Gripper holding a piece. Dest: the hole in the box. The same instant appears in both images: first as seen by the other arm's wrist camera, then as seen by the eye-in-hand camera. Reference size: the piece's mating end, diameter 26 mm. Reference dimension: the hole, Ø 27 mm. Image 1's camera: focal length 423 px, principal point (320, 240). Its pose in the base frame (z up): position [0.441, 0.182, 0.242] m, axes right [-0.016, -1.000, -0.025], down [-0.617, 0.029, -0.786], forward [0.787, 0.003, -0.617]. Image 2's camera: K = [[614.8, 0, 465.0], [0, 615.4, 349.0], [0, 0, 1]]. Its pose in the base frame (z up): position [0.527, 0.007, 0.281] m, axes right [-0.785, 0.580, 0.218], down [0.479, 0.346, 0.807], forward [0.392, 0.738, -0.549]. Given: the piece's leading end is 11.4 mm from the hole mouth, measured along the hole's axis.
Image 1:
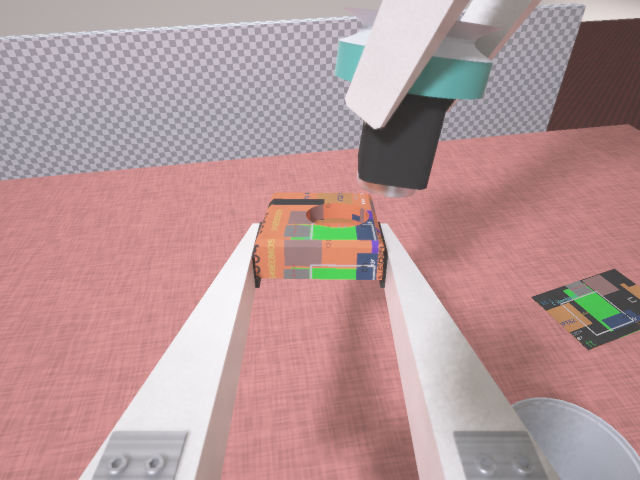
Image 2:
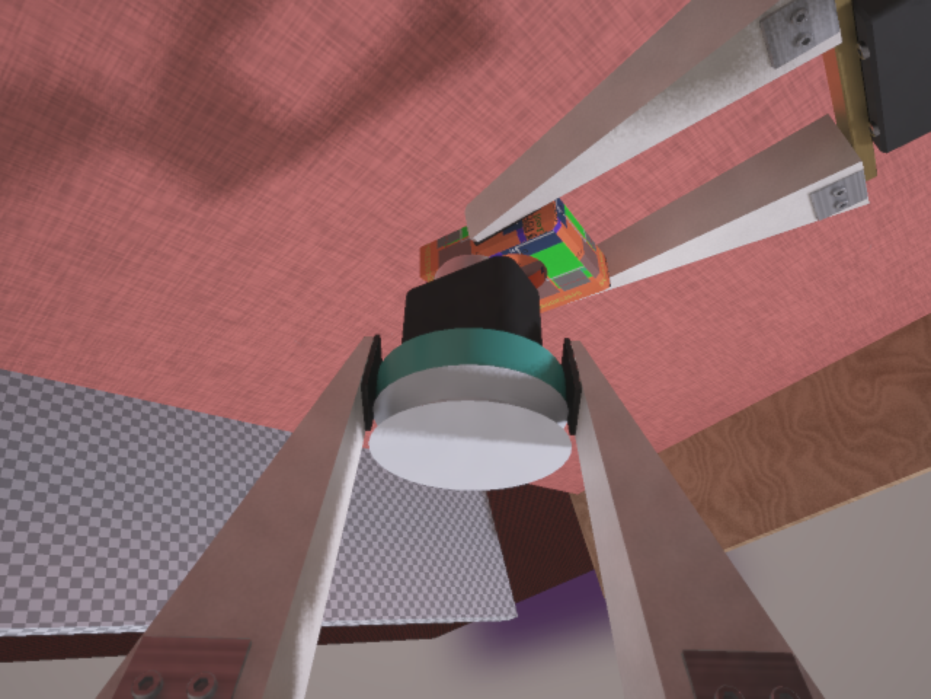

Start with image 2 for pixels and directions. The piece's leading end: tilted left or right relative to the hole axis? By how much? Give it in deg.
2 degrees right
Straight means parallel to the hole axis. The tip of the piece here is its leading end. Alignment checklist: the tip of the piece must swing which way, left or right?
left
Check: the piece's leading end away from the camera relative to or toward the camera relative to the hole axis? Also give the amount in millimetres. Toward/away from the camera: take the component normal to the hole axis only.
16 mm toward
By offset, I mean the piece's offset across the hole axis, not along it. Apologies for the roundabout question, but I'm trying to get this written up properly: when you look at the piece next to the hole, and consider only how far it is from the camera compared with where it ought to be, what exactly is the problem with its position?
It's too close to the camera
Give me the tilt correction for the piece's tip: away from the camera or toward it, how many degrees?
Toward the camera, 7°
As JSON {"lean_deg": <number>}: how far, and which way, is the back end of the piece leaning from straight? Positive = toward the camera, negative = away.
{"lean_deg": 7}
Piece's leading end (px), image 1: (386, 186)
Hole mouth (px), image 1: (337, 214)
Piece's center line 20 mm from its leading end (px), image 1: (395, 139)
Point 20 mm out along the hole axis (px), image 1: (338, 169)
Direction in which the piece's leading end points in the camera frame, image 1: [-0.12, 0.88, 0.46]
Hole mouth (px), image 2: (511, 276)
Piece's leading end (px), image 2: (472, 279)
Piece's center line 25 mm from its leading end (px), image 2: (471, 339)
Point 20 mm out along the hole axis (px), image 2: (514, 323)
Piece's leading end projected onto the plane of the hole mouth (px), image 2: (471, 252)
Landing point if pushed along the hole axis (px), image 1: (384, 211)
